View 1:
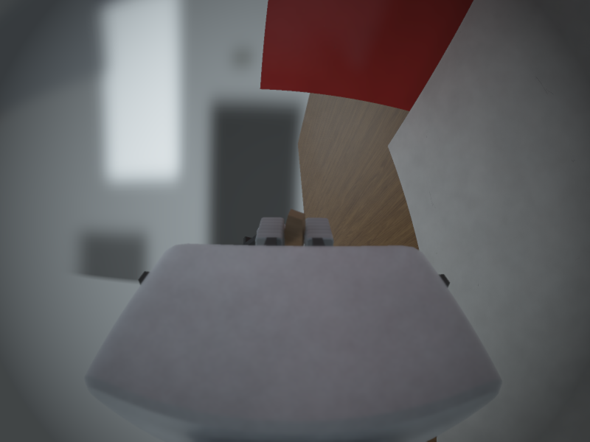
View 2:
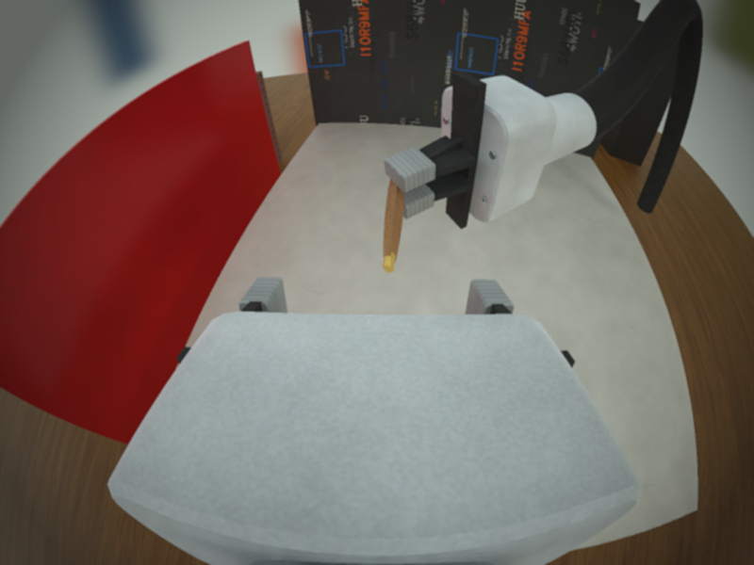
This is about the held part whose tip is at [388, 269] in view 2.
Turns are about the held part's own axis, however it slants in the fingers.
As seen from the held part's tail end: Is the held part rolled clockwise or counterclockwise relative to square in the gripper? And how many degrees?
clockwise, 20.0°
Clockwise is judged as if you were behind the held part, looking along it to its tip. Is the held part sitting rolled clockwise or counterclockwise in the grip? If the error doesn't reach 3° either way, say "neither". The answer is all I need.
clockwise
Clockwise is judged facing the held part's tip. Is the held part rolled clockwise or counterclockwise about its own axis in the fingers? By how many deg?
counterclockwise, 20.0°
